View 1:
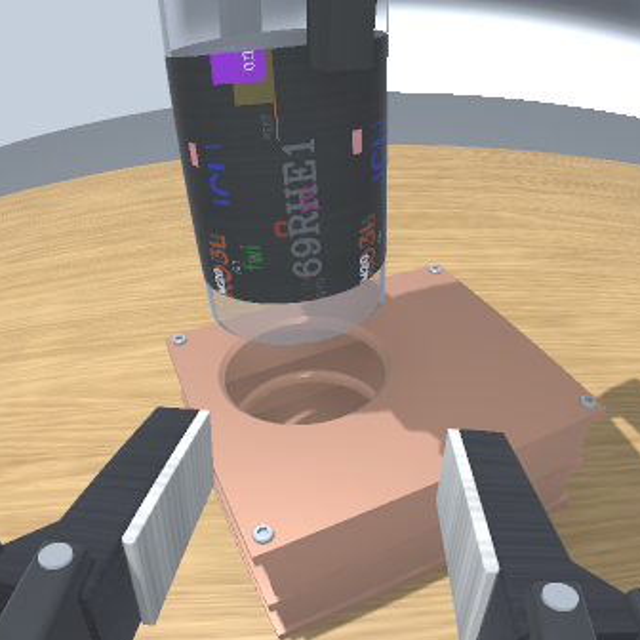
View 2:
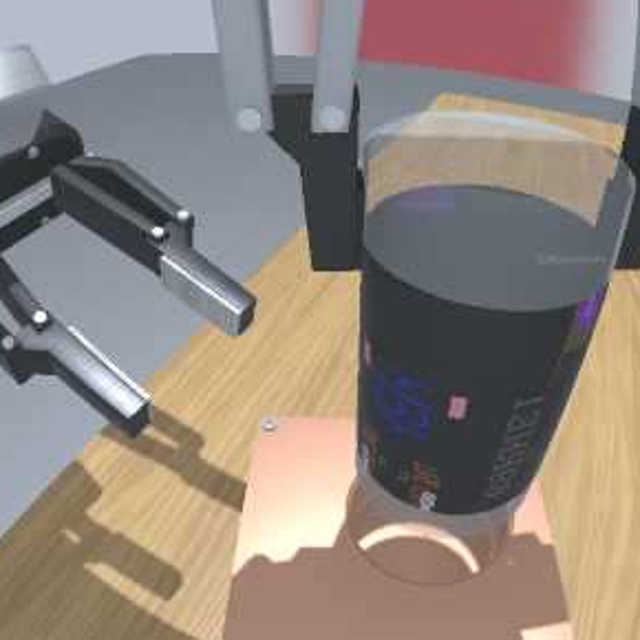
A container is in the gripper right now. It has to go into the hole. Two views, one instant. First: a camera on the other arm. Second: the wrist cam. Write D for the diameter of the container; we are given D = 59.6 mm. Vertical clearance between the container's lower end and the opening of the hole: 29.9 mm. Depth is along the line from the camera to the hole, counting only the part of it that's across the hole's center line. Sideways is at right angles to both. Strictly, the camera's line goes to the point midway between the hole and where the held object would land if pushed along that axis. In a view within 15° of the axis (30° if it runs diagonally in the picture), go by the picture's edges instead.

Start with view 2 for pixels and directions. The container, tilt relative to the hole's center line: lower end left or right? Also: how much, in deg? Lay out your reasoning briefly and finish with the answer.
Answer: Lower end at [444, 464]
50 mm back along its center line: [468, 354]
If it were straight, that would be at [471, 357]
The difference has a component of 2.9 px left
At about 3.67 px/mm, that's 2.9 / 3.67 = 0.8 mm
Its back end leans asin(0.8 / 50) = 1° that way, so its lower end points right
Answer: Right, 1°
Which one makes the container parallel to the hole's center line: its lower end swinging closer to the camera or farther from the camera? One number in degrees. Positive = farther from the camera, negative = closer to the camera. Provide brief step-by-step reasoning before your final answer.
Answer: If it were straight, the container would be seen about 36° from end-on
It's seen about 37° from end-on
Its back end leans 37 - 36 = 1° farther from the camera, so its lower end points closer to the camera
Answer: 1
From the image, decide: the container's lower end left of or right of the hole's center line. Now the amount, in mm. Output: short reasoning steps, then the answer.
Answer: Lower end at [444, 464], hole at [431, 508]
Gap along the axis ≈ 29.9 mm
Pushed straight in, it lands at [431, 508]
Its miss has a component of 0.2 px right
Scale that way ≈ 2.61 px/mm
Offset = 0.2 / 2.61 = 0.1 mm
Answer: Right, 0.1 mm
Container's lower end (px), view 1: [297, 295]
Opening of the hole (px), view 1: [304, 364]
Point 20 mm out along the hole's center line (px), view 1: [300, 319]
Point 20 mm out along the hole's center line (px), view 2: [439, 480]
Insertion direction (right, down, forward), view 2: [0.01, 0.84, 0.54]
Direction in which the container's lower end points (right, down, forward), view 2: [0.01, 0.85, 0.52]
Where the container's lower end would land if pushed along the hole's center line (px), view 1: [303, 364]
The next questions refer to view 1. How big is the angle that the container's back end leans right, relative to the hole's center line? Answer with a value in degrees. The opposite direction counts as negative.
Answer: -1
